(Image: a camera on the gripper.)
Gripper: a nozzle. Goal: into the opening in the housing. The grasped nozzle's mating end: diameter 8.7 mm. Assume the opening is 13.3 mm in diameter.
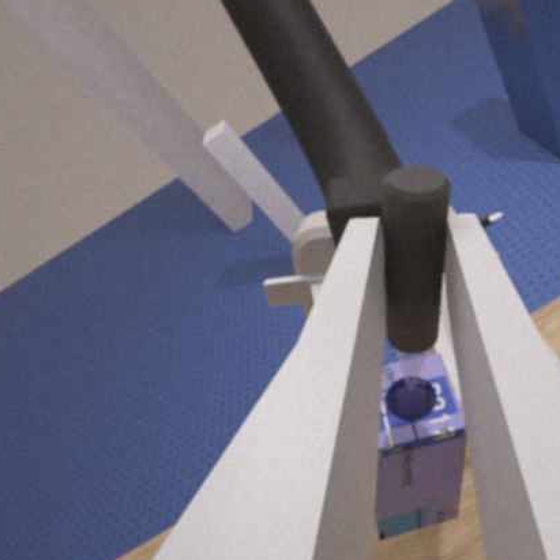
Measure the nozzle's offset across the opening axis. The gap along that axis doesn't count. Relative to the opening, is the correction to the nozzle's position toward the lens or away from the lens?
Away from the lens

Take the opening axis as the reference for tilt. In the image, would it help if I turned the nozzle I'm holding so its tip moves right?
Yes

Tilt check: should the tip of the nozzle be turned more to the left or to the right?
right

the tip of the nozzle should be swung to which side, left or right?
right
